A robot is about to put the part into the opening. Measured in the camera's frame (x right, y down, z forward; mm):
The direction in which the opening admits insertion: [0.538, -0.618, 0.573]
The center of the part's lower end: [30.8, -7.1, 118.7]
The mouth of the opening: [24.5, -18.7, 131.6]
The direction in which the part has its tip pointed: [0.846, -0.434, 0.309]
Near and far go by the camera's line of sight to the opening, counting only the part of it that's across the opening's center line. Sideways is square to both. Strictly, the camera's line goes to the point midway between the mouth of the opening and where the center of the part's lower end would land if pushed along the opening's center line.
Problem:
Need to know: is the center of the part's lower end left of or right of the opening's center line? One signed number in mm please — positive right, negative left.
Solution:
13
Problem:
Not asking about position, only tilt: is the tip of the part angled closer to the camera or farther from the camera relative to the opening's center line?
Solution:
Closer
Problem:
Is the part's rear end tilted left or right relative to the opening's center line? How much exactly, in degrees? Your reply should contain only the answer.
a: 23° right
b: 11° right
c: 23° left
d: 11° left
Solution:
c
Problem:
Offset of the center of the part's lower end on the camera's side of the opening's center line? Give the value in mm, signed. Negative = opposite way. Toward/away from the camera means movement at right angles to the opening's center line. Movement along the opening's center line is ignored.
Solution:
6
